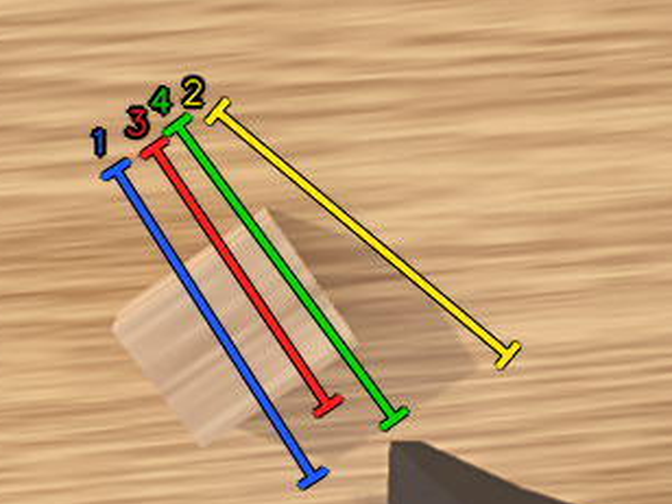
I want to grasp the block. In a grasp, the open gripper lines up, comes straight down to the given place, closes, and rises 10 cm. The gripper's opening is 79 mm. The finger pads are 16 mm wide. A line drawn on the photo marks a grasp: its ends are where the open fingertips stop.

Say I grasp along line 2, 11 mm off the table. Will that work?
No.
